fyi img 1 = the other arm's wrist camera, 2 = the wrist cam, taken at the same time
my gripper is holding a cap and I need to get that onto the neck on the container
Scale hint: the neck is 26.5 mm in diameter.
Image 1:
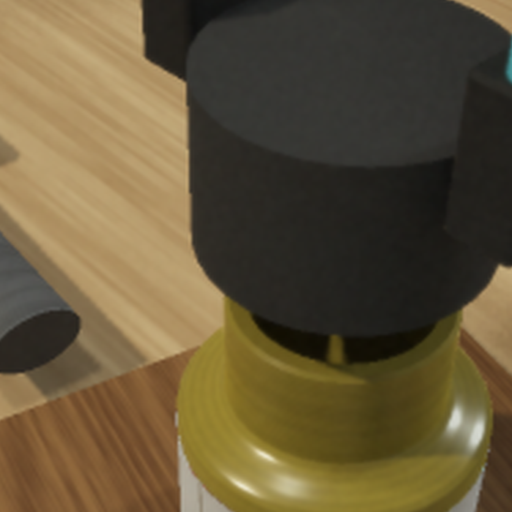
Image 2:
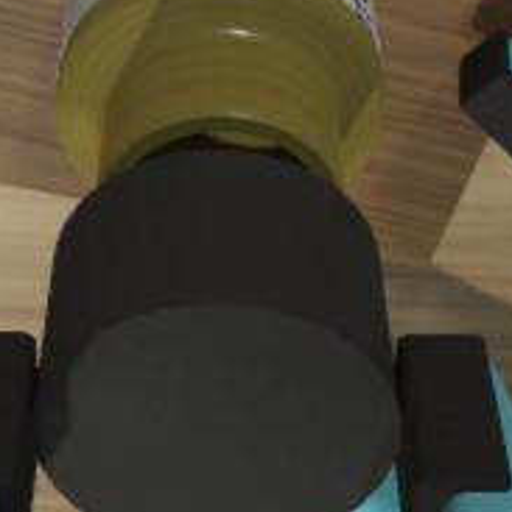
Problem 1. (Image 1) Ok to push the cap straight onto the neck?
Yes. It's lined up and straight, so slide it straight on.
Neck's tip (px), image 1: (343, 295)
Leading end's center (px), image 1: (345, 232)
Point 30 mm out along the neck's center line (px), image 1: (363, 56)
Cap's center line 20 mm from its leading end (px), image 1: (359, 66)
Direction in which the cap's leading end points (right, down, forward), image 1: [0.00, 0.71, 0.70]
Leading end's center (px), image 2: (216, 273)
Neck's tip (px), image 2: (219, 212)
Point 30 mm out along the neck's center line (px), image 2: (219, 444)
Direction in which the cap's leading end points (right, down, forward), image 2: [0.01, -0.54, 0.84]
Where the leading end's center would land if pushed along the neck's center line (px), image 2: (216, 213)
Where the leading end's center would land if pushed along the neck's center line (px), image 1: (340, 295)
